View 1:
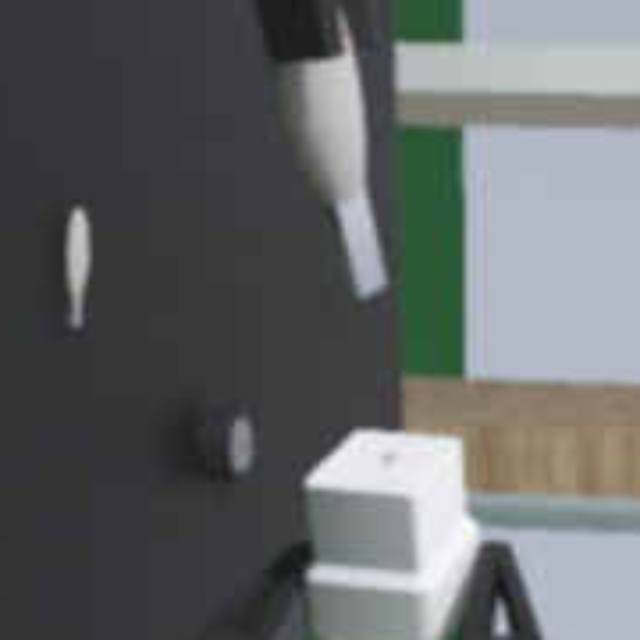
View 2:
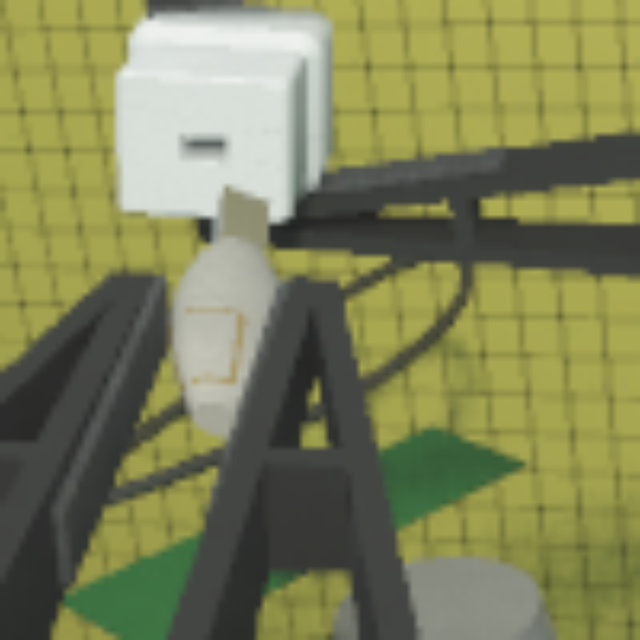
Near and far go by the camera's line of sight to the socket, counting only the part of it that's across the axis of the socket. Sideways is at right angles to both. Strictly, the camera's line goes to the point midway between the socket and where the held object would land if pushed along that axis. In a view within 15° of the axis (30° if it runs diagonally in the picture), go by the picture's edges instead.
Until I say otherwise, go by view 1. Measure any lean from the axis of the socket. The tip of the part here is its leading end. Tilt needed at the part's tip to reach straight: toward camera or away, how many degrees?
Toward, 5°

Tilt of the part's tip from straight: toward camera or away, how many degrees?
Away, 5°

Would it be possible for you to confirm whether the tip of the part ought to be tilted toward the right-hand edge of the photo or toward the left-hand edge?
It ought to be tilted toward the left-hand edge.

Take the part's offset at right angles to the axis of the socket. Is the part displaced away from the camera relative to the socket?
No

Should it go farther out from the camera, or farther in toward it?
Farther out from the camera, 9.4 mm.
